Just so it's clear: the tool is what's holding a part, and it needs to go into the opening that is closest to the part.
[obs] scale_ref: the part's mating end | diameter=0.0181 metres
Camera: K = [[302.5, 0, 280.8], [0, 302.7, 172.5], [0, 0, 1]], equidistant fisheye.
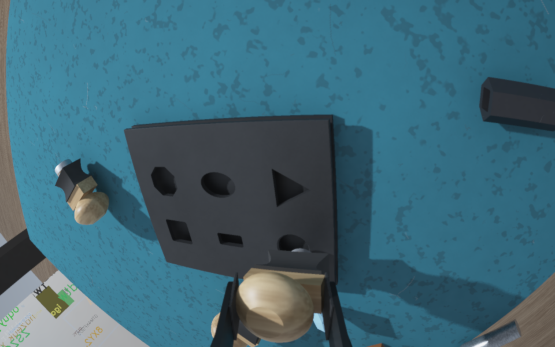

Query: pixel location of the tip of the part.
(302, 261)

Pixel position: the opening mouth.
(293, 248)

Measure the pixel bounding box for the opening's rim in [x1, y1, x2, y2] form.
[278, 235, 308, 260]

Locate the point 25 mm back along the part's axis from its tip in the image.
(289, 283)

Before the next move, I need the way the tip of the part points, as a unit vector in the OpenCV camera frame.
[0.33, -0.19, 0.93]

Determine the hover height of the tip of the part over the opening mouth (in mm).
6.3

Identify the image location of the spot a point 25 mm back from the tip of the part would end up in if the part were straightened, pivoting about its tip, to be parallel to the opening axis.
(289, 292)

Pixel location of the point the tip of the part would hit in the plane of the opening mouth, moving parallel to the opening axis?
(305, 255)

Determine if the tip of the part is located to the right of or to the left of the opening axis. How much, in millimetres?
8.2 mm right

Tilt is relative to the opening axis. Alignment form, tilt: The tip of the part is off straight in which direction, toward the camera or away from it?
The tip is off straight by 13° away from the camera.

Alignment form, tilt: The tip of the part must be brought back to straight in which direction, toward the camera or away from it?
The tip must be brought back 13° toward the camera.
